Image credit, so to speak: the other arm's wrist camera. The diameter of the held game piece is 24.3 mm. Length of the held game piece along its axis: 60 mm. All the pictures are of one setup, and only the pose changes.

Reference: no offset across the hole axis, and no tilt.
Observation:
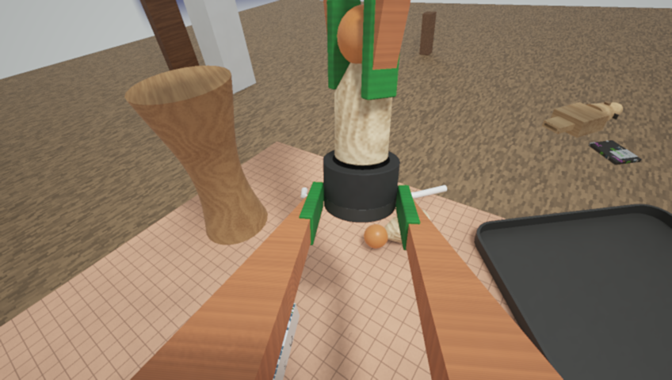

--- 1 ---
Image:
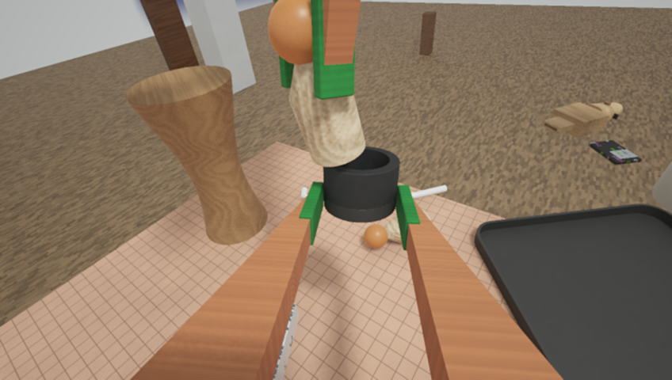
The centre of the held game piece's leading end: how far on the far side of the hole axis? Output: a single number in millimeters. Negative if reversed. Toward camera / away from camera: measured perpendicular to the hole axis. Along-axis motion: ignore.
-7.1
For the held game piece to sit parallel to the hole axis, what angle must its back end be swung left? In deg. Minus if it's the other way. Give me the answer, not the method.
-15
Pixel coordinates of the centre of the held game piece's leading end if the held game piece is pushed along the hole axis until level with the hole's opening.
(338, 164)

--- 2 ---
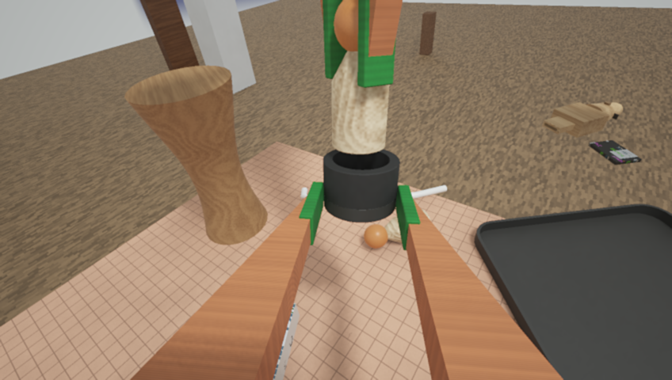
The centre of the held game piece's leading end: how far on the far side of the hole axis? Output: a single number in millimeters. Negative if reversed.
2.0
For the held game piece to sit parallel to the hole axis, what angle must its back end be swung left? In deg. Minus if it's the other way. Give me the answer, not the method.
0
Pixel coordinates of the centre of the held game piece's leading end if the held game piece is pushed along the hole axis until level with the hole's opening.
(358, 156)

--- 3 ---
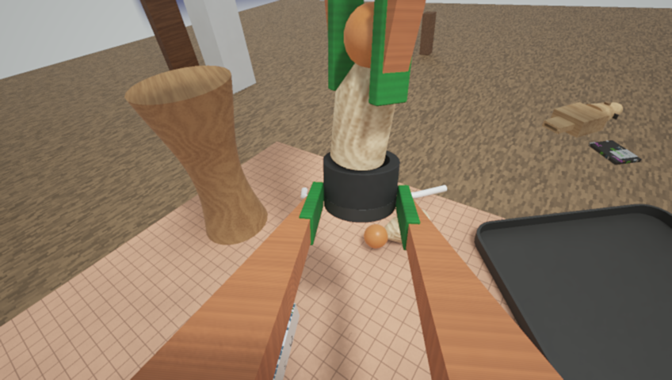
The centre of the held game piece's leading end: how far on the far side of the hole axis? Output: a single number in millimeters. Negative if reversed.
-3.7
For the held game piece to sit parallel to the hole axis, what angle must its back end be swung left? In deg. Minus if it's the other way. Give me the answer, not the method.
6
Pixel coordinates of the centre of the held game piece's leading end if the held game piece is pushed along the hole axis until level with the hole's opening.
(357, 161)

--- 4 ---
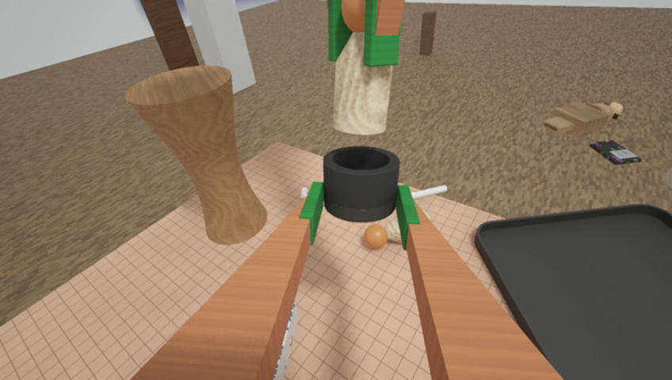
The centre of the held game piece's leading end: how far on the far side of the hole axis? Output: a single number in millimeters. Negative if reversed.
7.1
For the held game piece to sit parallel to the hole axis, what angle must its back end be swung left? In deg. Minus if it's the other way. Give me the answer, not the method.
3
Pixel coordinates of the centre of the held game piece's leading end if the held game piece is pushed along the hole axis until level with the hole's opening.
(358, 153)

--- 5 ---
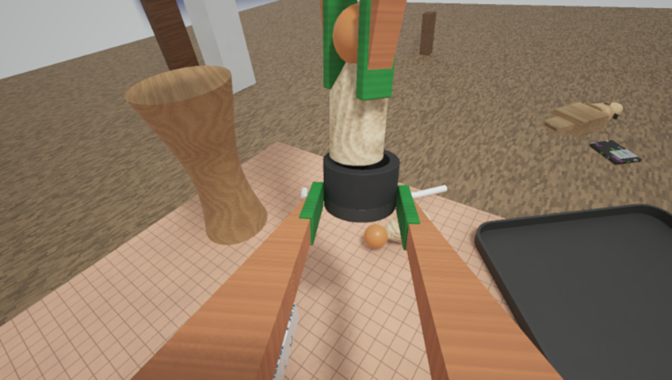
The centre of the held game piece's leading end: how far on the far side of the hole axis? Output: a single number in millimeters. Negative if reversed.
-1.2
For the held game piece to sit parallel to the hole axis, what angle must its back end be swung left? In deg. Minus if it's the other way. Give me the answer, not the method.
1
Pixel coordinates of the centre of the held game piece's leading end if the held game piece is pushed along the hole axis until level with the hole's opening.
(356, 159)

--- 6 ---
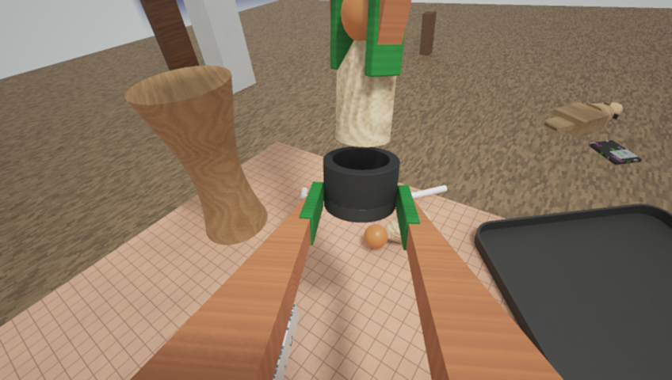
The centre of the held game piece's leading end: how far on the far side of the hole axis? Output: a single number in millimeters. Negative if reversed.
-0.1
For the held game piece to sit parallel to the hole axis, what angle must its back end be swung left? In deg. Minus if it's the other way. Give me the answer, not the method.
1
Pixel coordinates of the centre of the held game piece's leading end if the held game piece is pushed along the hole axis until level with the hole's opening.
(361, 158)
